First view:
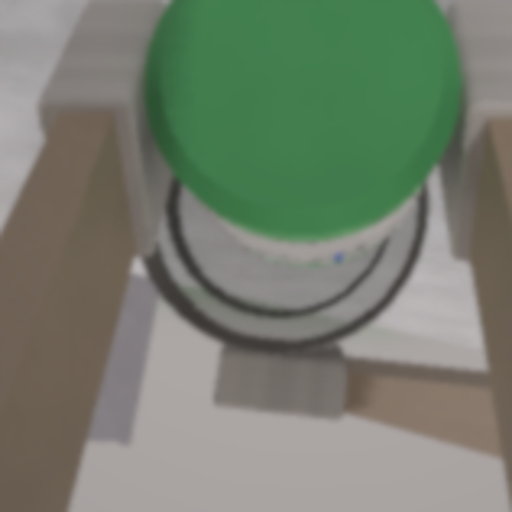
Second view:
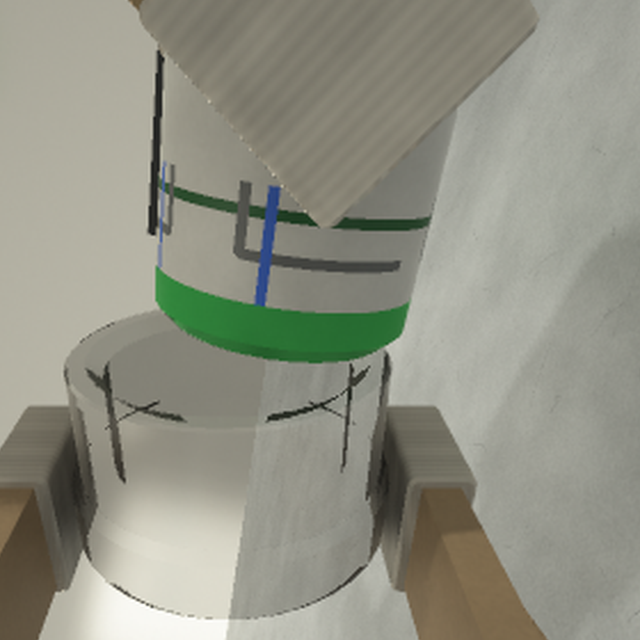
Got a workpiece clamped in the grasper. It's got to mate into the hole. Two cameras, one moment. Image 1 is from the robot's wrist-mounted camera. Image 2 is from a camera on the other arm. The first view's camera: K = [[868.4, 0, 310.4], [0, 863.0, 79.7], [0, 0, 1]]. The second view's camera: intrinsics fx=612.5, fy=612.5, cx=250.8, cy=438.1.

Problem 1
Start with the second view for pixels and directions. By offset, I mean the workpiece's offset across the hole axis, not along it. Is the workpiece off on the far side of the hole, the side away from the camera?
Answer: No
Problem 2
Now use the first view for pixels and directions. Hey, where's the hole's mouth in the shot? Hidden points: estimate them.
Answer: (279, 200)
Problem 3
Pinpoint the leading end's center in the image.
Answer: (310, 157)
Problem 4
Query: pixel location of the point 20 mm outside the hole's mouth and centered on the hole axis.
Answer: (270, 195)
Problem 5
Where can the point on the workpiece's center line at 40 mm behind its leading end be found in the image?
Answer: (301, 72)
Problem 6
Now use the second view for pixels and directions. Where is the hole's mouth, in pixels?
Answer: (228, 351)
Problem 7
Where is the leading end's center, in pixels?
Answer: (277, 321)
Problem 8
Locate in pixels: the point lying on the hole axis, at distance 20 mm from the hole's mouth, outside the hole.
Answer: (225, 191)
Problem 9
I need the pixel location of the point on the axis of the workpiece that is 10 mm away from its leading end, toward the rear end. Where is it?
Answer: (289, 238)
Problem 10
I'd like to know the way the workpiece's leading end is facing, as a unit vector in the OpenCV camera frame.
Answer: [-0.12, 0.87, 0.48]
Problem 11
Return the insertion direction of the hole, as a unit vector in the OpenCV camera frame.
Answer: [0.00, 0.86, 0.50]
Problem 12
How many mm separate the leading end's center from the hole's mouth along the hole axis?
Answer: 5.5 mm
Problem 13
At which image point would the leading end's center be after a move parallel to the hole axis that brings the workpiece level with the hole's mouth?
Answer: (276, 362)
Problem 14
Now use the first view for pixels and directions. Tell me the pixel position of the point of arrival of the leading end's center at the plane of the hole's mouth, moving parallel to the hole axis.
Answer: (311, 160)
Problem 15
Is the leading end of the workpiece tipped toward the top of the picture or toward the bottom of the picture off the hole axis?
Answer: Down
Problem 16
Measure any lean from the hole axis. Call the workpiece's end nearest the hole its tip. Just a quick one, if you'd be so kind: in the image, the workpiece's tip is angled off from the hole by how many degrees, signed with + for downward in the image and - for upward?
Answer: +7°
